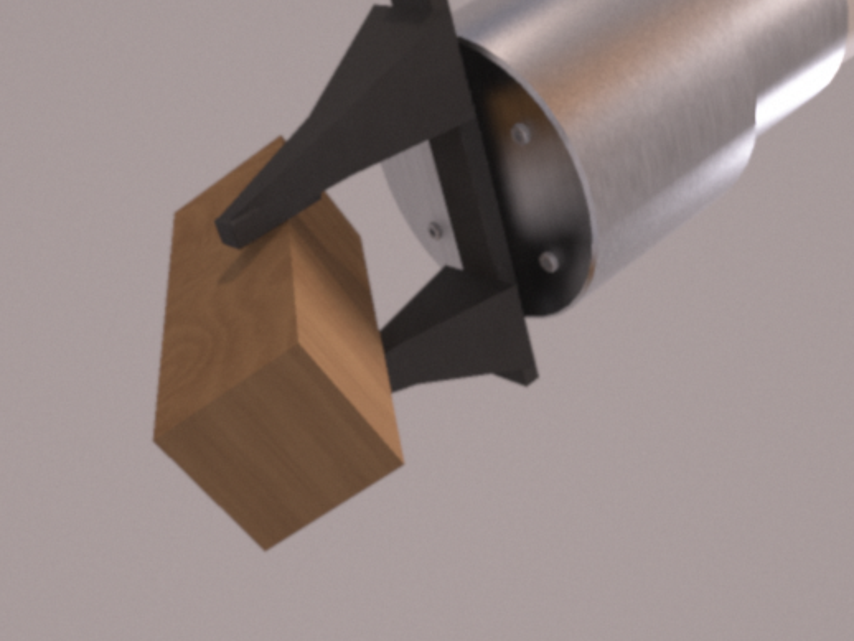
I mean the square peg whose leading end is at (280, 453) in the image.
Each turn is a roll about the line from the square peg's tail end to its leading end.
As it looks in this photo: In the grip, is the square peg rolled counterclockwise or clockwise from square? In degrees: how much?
Counterclockwise, 19°
